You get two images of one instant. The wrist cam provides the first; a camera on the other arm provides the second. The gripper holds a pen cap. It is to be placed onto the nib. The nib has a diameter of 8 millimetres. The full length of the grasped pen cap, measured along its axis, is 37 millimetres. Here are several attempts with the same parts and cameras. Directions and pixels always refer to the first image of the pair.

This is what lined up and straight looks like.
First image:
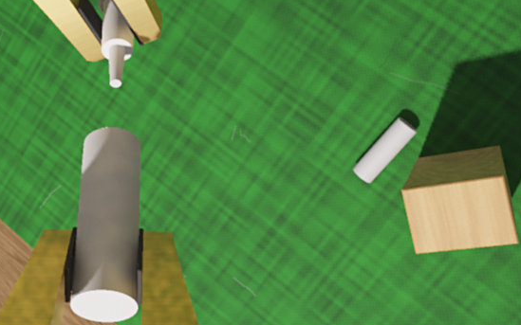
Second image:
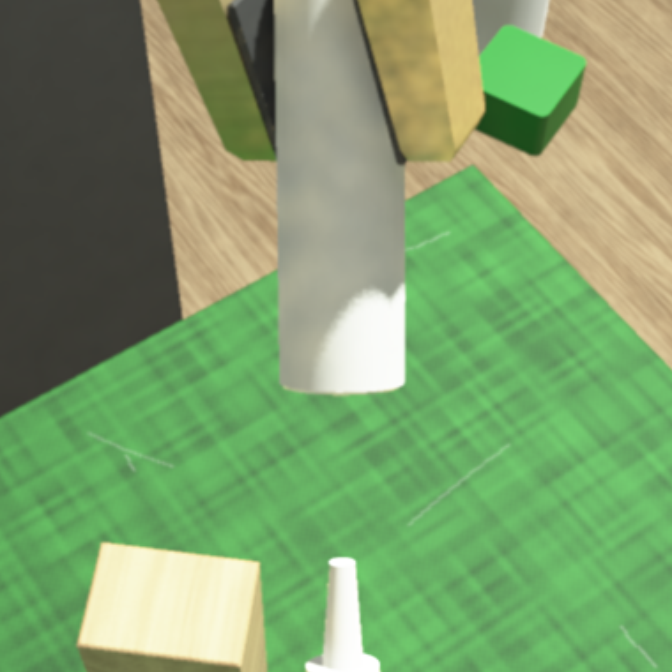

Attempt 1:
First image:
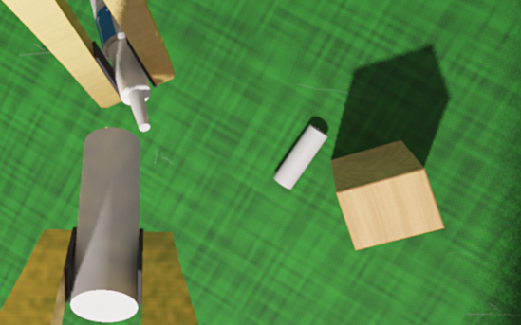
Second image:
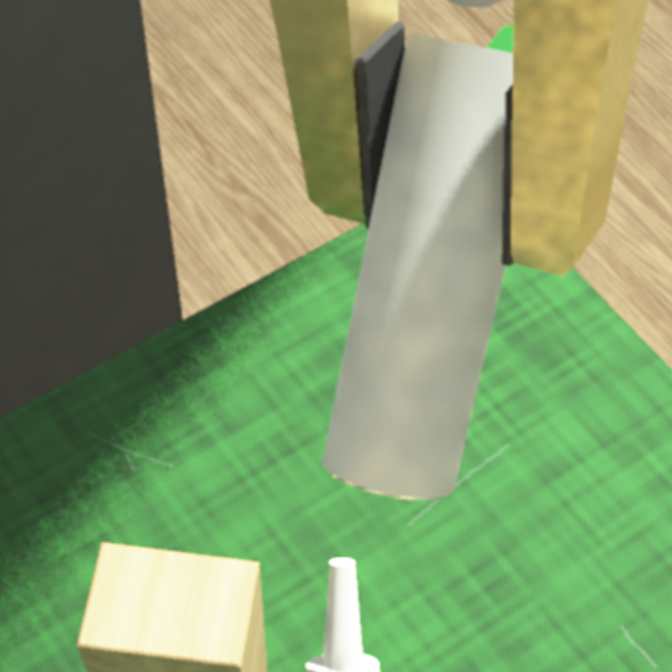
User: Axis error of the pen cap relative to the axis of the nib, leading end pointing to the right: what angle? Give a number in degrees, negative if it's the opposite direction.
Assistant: 12

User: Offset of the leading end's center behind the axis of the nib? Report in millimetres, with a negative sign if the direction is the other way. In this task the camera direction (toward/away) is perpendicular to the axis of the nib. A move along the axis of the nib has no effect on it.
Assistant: -10
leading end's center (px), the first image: [112, 144]

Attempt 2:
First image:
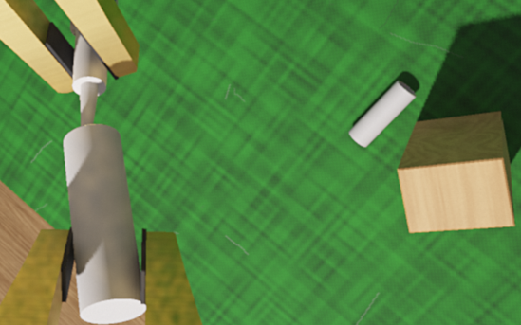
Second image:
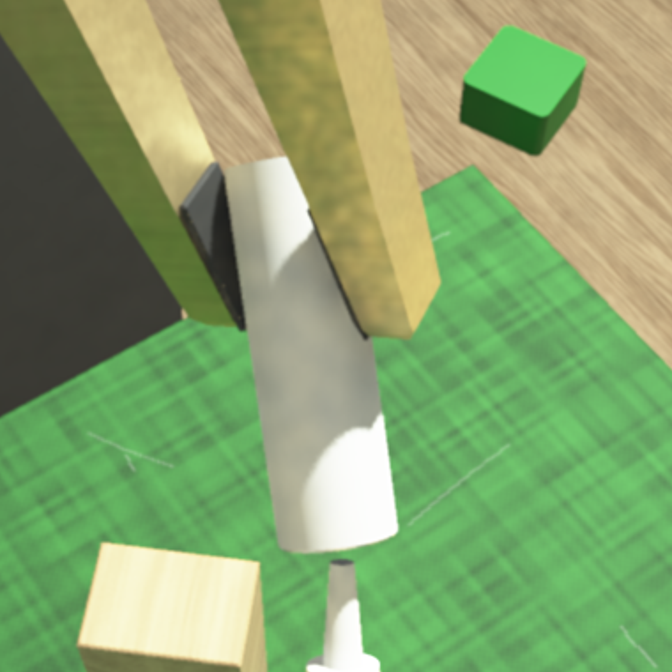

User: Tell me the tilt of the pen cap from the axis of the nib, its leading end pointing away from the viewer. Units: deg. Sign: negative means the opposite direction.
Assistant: 1

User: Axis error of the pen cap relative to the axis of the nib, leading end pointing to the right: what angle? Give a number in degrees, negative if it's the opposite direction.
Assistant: -9

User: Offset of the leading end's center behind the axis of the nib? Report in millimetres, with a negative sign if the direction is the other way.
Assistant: 1
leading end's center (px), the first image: [92, 139]

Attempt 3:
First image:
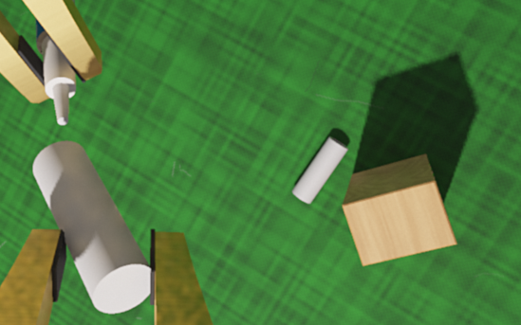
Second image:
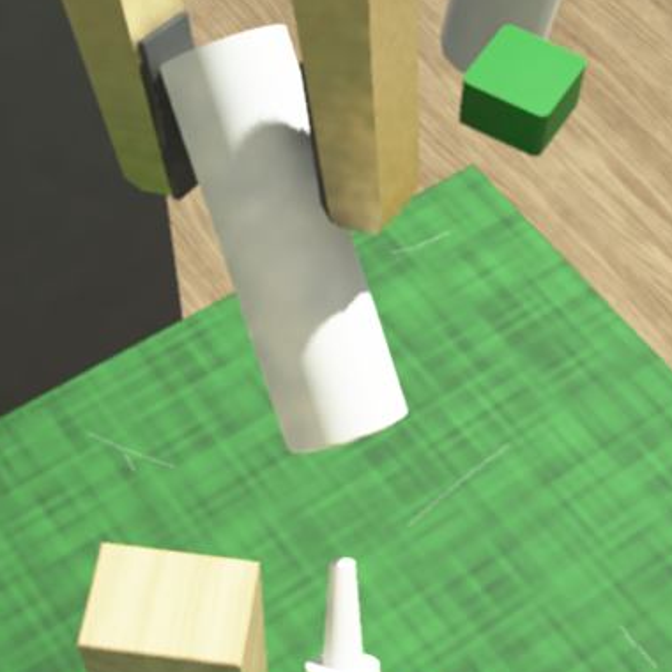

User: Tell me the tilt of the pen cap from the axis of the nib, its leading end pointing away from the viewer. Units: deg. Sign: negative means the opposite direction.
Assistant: 8

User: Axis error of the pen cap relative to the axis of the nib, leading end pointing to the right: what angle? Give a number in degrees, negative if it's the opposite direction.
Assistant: -16

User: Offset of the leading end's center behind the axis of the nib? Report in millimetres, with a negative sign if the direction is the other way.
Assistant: -1
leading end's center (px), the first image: [59, 162]

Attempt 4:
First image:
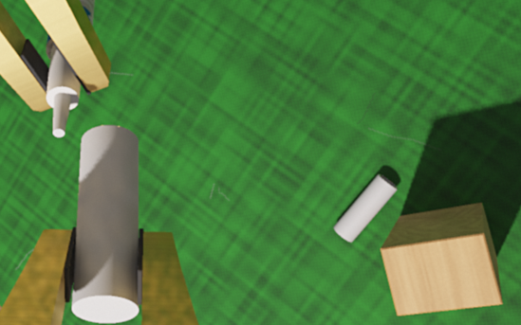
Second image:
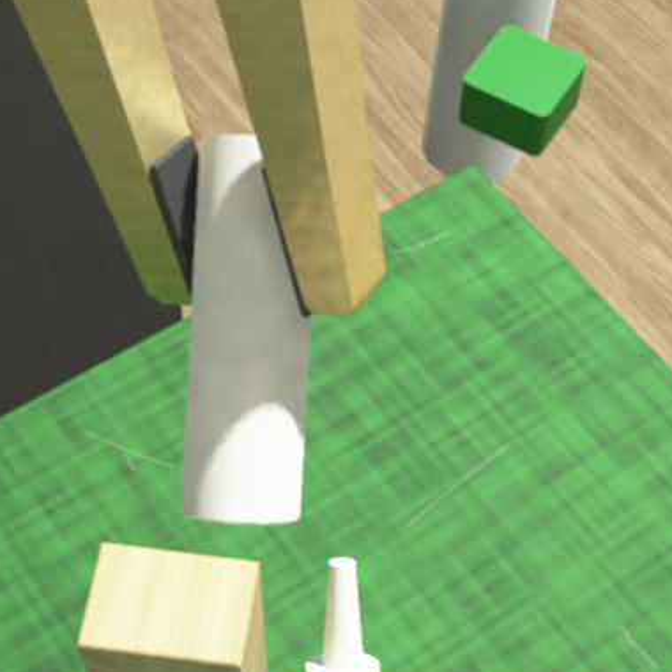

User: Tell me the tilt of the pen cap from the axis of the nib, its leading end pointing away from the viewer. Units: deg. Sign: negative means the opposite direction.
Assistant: -8

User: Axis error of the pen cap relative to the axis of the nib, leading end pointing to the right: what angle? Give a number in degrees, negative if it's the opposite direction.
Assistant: -1

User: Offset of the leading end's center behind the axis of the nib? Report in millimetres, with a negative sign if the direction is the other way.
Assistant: -2
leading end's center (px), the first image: [110, 141]

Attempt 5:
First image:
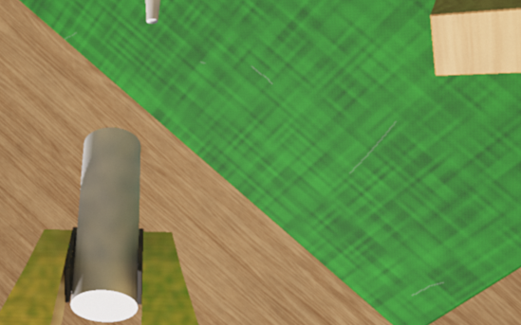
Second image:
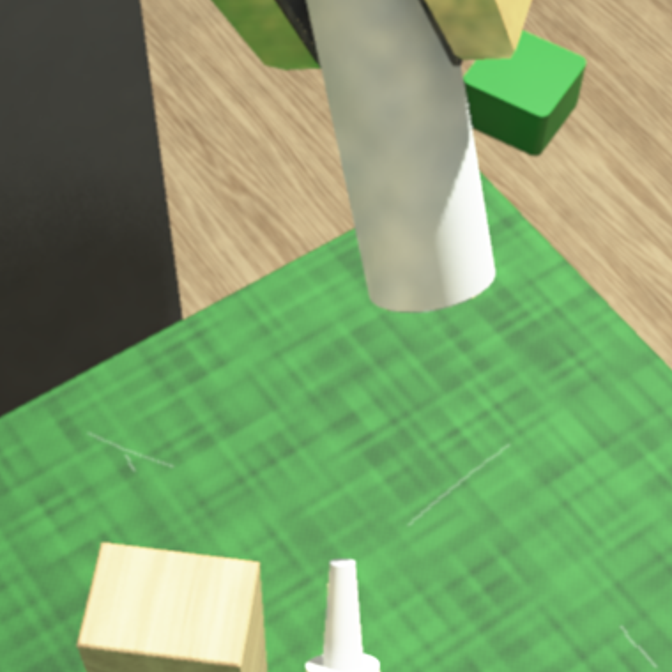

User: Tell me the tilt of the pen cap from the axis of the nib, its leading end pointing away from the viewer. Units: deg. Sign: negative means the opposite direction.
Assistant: 21

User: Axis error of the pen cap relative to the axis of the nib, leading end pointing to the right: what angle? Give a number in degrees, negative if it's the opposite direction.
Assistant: 0

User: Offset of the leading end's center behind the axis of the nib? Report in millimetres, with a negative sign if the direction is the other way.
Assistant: 4
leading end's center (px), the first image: [112, 144]
